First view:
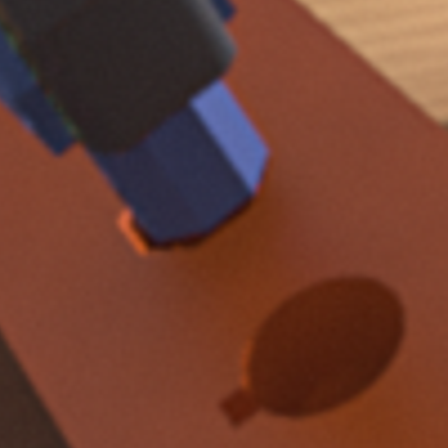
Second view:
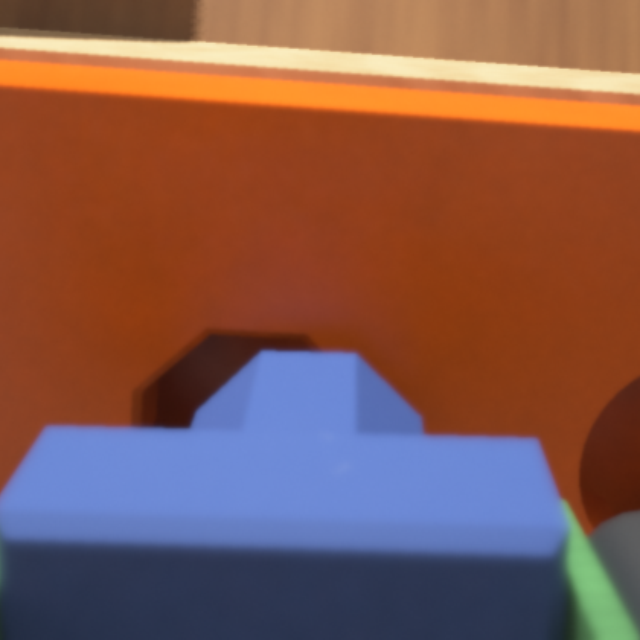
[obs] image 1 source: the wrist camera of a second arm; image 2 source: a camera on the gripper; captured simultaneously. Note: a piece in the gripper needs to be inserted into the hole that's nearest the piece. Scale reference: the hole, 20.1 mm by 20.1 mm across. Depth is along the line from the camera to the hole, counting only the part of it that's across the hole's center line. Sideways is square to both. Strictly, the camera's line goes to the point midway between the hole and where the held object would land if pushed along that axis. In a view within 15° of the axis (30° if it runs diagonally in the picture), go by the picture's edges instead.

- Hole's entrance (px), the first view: [193, 192]
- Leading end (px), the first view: [201, 186]
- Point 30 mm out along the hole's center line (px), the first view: [92, 38]
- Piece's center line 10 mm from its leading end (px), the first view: [165, 135]
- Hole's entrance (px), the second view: [249, 444]
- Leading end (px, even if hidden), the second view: [308, 454]
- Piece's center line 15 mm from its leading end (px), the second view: [298, 549]
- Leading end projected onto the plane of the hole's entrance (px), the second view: [307, 437]
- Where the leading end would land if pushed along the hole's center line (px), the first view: [213, 204]

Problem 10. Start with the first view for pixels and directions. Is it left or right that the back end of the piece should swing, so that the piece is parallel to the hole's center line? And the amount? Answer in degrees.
2 degrees right

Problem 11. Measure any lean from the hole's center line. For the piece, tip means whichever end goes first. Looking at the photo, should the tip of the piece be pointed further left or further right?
It should be pointed further left.

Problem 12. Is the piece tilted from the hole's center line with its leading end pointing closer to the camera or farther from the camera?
Closer

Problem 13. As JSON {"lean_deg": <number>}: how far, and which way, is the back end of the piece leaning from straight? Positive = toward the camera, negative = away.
{"lean_deg": -4}

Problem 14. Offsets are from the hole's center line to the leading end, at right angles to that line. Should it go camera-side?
No.
